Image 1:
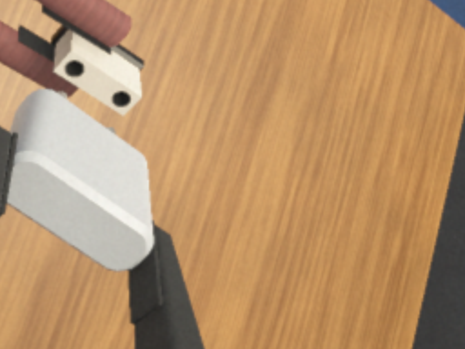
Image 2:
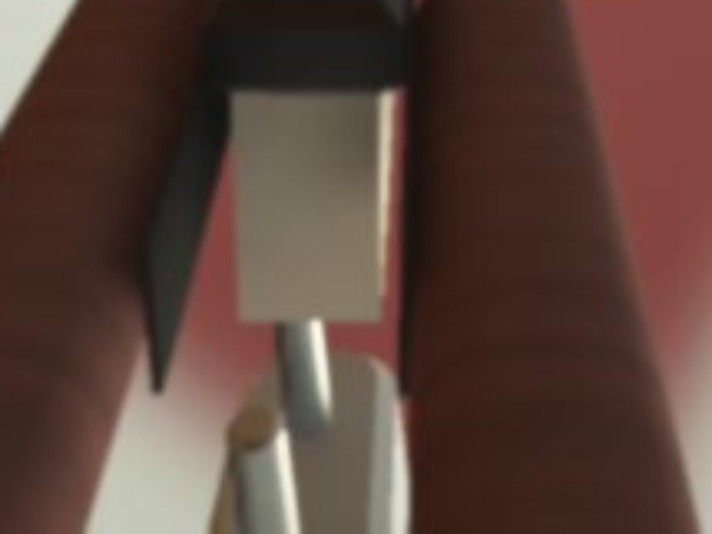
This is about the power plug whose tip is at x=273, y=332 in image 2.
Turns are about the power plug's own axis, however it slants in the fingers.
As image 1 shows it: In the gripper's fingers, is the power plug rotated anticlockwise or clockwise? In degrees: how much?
anticlockwise, 2 deg
